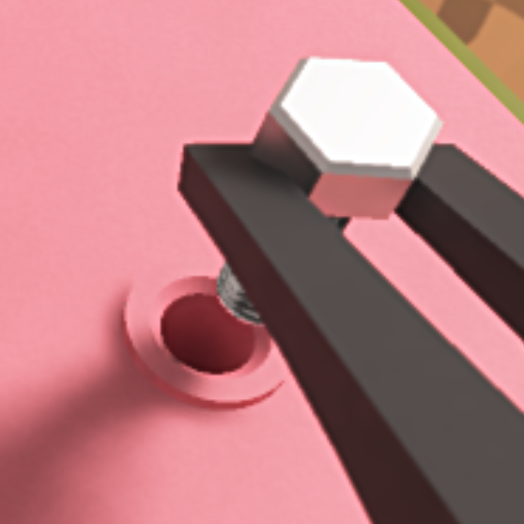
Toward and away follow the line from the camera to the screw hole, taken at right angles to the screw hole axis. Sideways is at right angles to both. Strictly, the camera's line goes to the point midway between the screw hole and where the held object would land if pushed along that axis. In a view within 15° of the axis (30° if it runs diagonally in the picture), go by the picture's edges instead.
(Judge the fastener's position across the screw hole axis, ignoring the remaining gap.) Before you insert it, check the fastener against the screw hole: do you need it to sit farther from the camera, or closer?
Closer

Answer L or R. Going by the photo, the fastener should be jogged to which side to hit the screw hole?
L
